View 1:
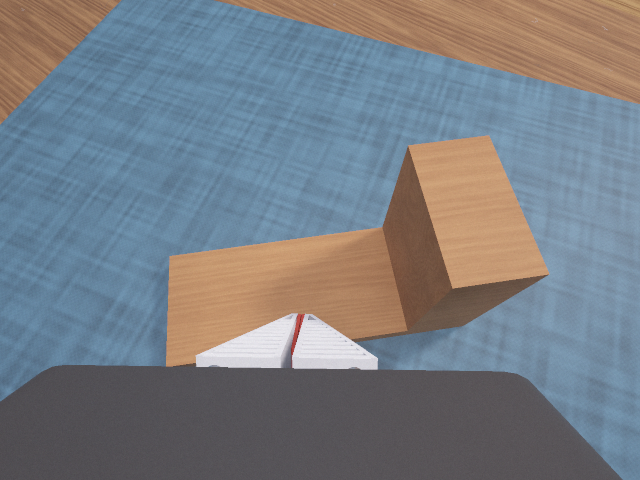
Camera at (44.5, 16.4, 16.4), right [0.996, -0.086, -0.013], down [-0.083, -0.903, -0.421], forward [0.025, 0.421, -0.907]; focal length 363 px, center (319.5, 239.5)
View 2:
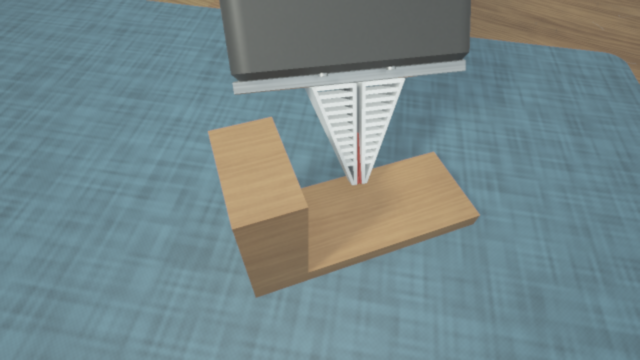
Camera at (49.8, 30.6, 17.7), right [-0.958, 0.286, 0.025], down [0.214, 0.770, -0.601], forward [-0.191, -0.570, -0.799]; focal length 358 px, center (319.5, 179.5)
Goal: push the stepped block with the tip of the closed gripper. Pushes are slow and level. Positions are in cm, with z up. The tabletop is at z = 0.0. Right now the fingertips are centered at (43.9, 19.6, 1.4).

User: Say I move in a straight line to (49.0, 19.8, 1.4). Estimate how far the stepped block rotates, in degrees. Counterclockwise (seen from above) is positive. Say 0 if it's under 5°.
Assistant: 18

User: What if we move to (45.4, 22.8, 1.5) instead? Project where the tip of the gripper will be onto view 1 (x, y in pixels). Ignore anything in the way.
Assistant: (332, 249)

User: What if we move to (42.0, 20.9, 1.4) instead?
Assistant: (255, 298)

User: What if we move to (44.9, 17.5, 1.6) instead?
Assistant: (331, 376)

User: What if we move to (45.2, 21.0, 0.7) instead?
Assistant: (329, 294)

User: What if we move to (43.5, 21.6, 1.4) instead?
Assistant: (290, 278)
